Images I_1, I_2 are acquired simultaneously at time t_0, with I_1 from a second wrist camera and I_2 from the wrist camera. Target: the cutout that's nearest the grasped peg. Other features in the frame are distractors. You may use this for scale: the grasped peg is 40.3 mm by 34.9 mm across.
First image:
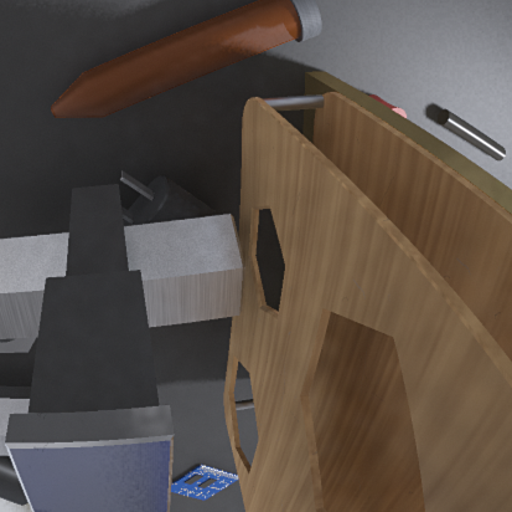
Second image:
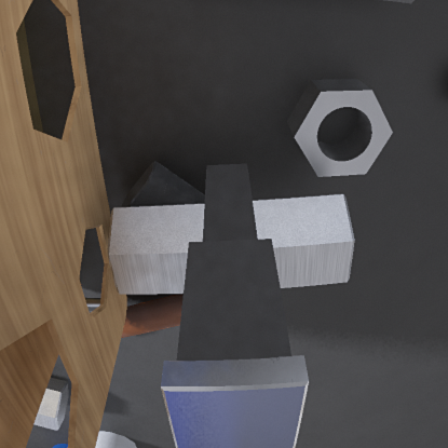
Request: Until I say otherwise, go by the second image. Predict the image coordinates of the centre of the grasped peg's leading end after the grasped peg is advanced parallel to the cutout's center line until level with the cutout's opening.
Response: [98, 248]

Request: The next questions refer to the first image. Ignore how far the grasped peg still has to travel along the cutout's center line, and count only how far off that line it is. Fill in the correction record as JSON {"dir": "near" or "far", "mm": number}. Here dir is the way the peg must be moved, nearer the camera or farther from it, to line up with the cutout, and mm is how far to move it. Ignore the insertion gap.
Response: {"dir": "near", "mm": 9.6}

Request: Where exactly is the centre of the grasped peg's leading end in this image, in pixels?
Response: [232, 262]

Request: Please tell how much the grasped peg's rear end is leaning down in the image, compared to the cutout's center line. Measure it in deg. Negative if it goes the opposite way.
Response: 0.9

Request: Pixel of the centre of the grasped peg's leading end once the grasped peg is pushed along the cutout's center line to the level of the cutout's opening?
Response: [257, 259]

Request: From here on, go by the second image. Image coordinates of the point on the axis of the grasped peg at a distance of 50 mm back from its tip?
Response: [239, 244]

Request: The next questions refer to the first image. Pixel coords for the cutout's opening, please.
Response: [264, 260]

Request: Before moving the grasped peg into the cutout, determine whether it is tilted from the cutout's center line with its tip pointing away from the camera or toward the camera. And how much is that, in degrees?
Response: Toward, 0.4°

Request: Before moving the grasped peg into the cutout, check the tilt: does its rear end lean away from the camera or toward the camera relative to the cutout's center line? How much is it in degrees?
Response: Away, 0.4°

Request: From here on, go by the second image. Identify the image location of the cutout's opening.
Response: [96, 270]

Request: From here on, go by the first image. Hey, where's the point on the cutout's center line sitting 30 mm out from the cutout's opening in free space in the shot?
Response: [179, 270]

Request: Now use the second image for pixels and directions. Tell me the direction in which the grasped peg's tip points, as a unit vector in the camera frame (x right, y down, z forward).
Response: [-1.00, 0.06, 0.07]

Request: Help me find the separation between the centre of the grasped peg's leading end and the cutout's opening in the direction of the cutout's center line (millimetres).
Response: 9.5 mm

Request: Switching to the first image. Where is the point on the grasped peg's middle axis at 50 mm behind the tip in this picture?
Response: [94, 278]

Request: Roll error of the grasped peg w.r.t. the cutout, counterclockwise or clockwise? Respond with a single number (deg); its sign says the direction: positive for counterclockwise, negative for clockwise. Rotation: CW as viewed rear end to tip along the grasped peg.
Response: 0.5

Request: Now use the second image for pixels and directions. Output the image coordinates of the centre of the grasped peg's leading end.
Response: [119, 248]

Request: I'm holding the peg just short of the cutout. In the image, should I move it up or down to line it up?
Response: down

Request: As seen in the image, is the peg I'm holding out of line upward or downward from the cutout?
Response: upward
